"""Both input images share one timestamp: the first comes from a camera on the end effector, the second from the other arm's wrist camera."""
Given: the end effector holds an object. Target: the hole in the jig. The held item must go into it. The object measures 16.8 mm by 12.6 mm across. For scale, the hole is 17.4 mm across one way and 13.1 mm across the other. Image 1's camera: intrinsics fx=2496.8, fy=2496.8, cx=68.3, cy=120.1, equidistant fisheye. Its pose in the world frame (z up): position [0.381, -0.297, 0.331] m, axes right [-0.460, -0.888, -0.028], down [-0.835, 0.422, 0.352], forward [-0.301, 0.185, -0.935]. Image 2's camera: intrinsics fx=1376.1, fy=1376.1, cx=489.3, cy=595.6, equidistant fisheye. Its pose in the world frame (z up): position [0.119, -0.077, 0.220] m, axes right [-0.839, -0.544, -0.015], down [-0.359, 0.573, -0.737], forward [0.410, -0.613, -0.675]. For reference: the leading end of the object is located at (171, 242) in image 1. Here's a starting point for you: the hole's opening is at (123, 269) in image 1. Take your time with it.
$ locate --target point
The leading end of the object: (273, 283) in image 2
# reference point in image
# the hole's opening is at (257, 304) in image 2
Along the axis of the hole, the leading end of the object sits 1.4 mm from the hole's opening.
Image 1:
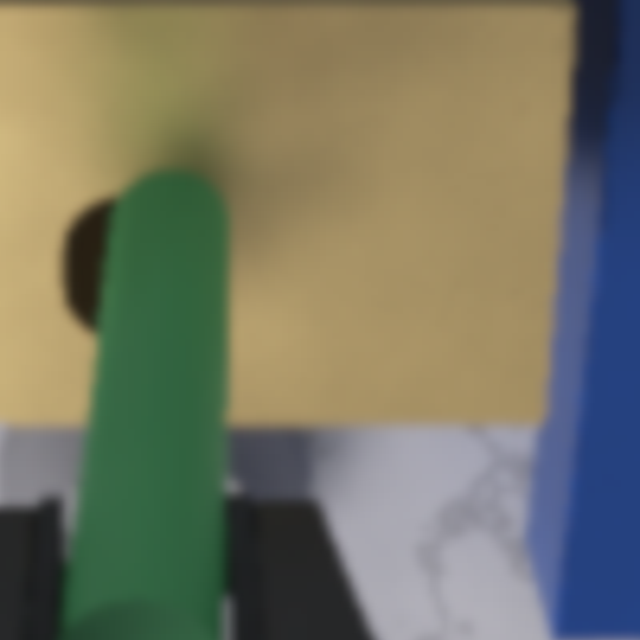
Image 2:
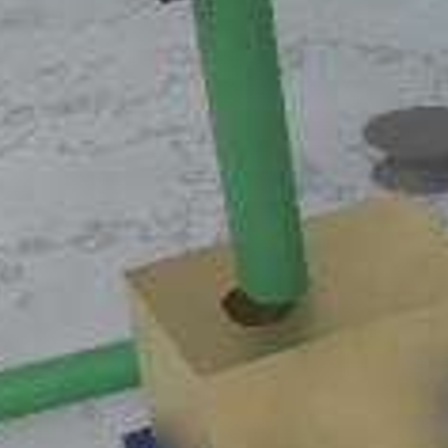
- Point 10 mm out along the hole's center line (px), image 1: (122, 309)
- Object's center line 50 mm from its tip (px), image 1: (155, 467)
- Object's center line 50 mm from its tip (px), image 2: (237, 48)
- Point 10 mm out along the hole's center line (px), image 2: (252, 260)
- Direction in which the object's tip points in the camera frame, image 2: [0.05, 0.72, 0.69]
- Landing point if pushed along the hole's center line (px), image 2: (274, 289)
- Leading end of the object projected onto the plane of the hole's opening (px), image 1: (171, 237)

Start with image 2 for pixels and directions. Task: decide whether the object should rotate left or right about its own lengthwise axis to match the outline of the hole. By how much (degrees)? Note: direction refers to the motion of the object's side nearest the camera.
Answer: Left, 1°

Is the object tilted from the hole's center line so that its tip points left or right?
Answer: Right

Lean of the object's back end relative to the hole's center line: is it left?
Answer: Yes

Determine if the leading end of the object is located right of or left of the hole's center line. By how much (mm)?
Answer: Right, 3.6 mm

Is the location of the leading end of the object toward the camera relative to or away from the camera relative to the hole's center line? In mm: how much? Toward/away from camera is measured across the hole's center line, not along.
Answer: Away, 5.3 mm

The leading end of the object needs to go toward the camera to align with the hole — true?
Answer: Yes

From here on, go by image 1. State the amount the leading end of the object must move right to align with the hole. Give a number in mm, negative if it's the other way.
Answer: -5.1

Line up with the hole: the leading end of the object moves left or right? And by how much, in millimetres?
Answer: Left, 5.1 mm

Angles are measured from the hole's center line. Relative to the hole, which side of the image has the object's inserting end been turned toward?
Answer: Right

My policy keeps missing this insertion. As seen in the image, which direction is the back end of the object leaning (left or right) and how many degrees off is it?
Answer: Left, 2 degrees
